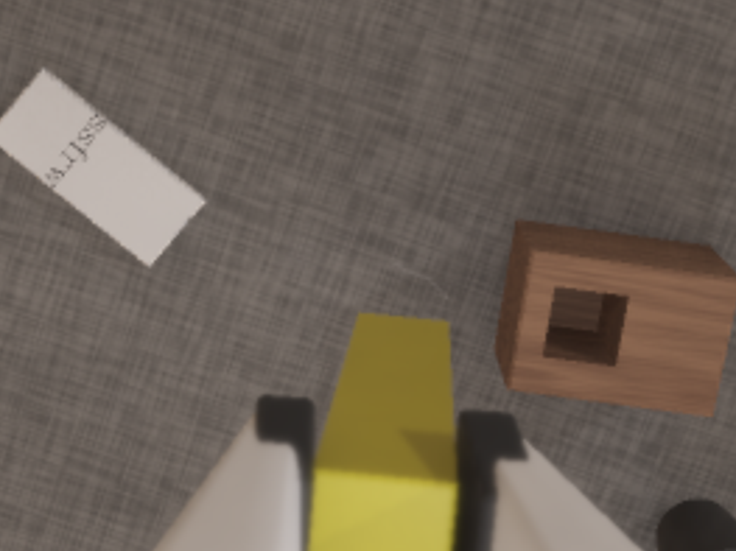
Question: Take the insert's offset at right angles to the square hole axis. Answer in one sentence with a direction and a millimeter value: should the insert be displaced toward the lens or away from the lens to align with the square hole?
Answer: It should be displaced 36.0 mm away from the lens.
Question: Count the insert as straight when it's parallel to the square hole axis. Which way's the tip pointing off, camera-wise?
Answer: Away from the camera.
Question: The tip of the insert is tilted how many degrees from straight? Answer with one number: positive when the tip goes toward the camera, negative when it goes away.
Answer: -8.6°
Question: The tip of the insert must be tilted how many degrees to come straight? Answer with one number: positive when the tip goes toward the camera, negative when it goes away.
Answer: +8.6°
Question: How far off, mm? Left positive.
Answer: 35.0 mm
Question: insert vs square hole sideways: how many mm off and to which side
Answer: 35.0 mm, left
